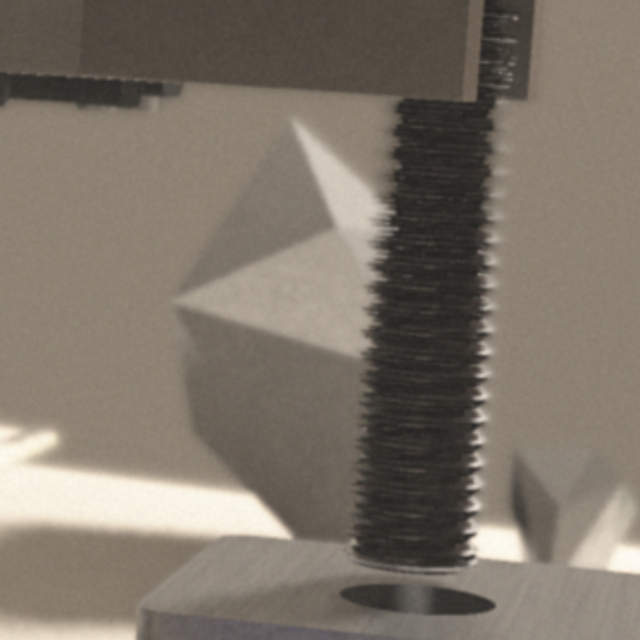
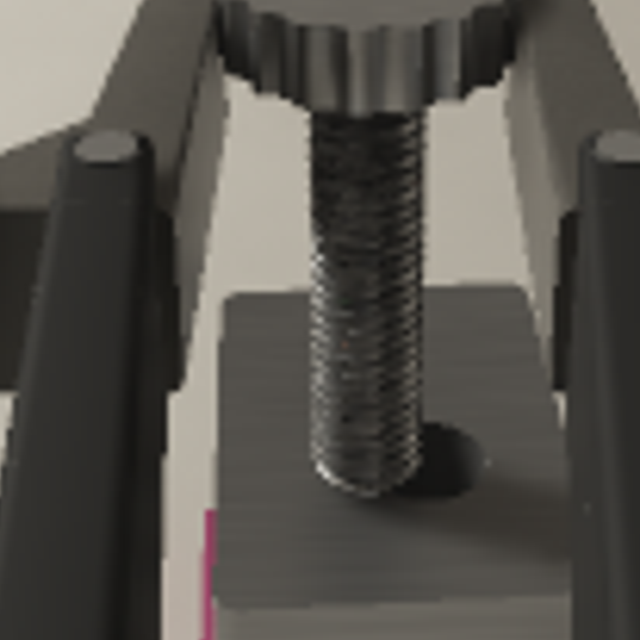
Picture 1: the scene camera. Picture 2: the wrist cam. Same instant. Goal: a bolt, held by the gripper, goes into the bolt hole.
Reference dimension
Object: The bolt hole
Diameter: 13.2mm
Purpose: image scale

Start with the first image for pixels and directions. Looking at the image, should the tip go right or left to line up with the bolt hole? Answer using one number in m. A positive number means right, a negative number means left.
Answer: 0.0008

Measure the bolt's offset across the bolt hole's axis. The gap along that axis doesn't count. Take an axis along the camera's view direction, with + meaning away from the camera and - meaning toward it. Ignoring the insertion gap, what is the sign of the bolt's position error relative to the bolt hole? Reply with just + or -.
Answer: +

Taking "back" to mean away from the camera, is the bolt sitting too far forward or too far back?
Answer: too far back
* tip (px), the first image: (410,562)
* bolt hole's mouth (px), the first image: (417,599)
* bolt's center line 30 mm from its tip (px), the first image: (437,216)
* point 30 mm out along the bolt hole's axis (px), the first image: (444,243)
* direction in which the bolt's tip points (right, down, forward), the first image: [-0.06, 0.99, 0.13]
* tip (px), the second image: (367,459)
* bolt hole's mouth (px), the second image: (426,460)
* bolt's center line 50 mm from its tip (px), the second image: (367,50)
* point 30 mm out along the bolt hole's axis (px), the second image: (431,232)
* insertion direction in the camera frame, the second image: [0.00, 0.89, 0.46]
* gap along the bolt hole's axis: 0.0018 m
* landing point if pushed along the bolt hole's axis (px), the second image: (367,472)
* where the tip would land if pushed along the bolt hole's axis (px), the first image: (409,583)

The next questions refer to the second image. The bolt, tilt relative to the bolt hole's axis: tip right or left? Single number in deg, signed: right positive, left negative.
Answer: 0
